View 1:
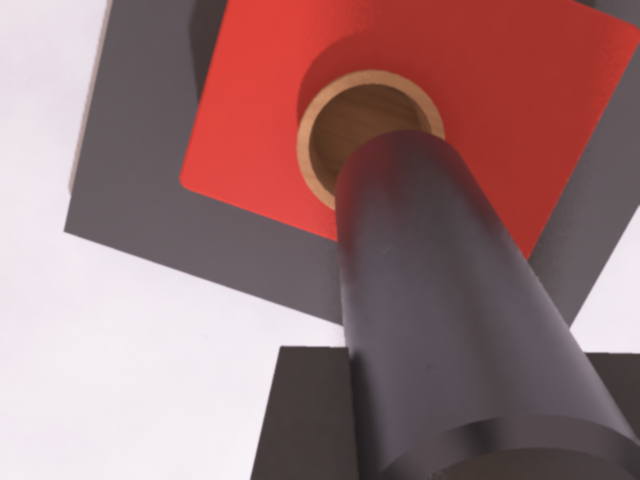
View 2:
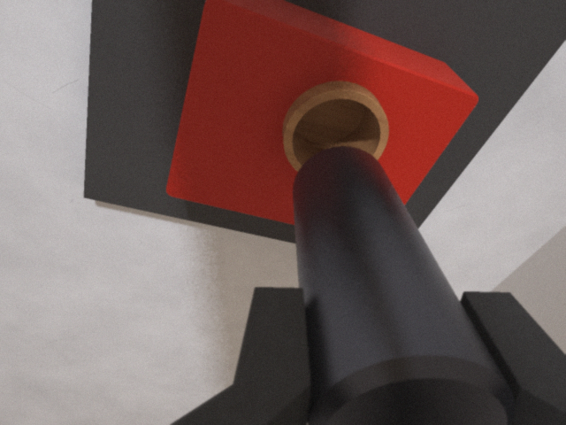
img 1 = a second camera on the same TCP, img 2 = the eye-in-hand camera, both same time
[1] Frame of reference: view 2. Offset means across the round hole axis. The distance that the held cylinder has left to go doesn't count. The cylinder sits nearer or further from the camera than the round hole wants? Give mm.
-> Nearer, 5.5 mm.
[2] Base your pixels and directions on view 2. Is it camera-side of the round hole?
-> Yes.
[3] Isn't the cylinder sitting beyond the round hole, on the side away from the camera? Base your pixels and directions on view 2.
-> No
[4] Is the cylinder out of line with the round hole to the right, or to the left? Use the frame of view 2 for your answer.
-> left
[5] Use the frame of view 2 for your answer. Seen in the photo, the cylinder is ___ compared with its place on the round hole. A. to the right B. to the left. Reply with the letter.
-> B
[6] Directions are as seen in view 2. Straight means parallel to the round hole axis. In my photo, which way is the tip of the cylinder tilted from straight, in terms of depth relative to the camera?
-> Away from the camera
